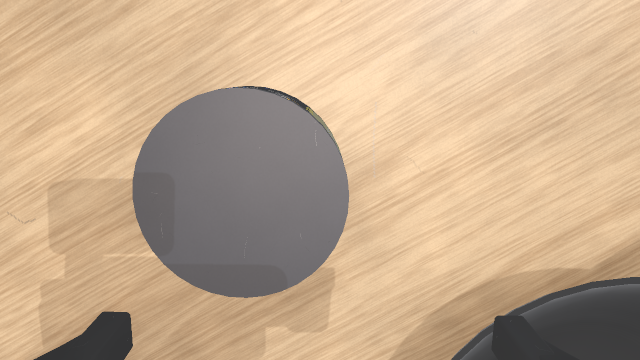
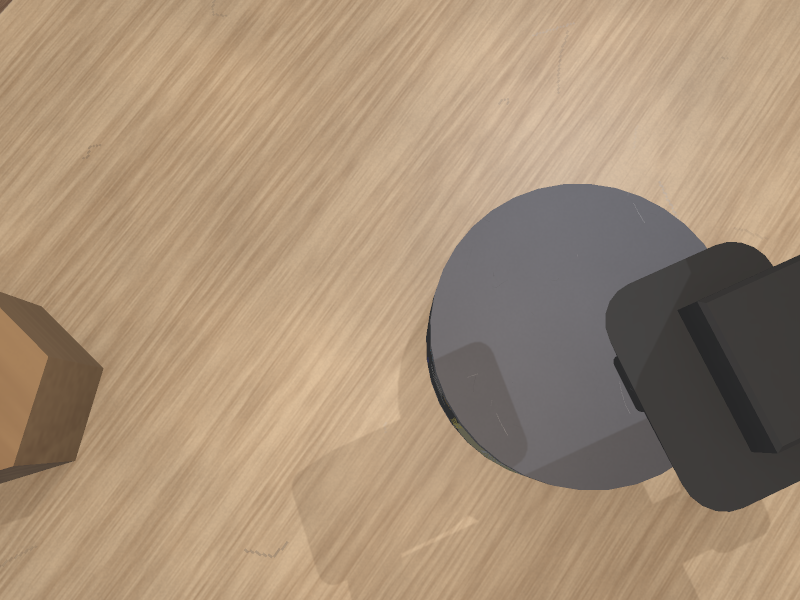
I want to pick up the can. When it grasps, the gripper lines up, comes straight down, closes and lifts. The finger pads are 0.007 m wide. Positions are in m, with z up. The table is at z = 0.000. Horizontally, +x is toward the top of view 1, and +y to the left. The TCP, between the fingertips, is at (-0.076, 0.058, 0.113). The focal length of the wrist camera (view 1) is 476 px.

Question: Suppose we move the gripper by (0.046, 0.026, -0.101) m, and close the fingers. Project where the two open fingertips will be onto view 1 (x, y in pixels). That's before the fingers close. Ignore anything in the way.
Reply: (152, 107) and (354, 110)

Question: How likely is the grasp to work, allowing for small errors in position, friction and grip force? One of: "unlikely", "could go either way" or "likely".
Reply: unlikely

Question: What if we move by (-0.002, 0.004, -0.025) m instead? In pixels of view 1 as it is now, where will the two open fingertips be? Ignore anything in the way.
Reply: (151, 290) and (447, 293)

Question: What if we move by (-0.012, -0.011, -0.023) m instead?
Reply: (202, 326) and (496, 329)
